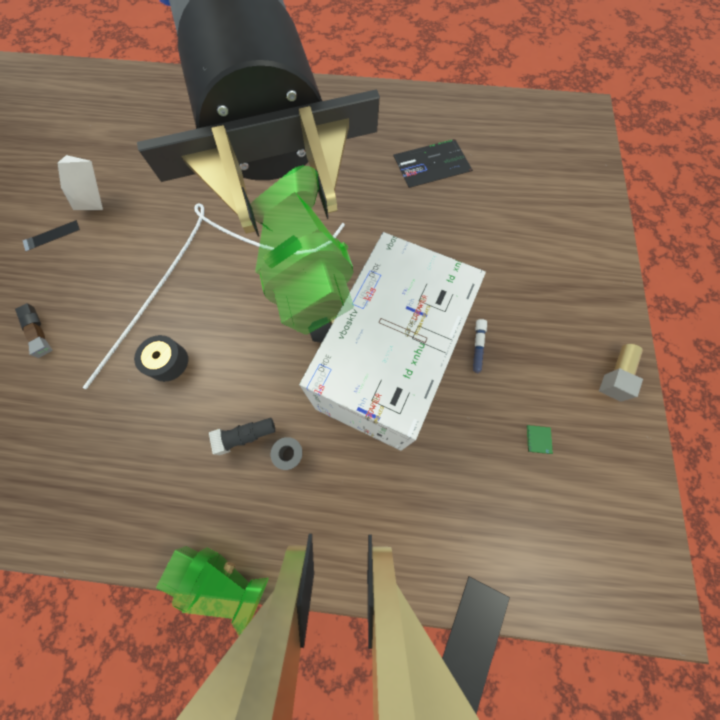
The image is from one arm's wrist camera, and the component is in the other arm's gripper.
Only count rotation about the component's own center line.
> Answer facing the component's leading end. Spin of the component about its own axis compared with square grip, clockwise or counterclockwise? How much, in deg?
27° counterclockwise
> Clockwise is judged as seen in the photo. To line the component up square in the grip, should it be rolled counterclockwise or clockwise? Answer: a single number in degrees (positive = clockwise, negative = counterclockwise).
27
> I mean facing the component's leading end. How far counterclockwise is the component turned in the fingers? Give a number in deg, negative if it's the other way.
27
